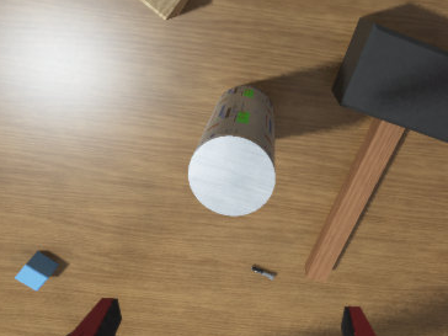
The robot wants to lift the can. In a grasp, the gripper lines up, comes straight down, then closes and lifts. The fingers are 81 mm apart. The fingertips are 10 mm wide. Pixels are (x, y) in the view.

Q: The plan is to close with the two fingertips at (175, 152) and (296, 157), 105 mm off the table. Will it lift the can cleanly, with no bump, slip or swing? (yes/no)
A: yes
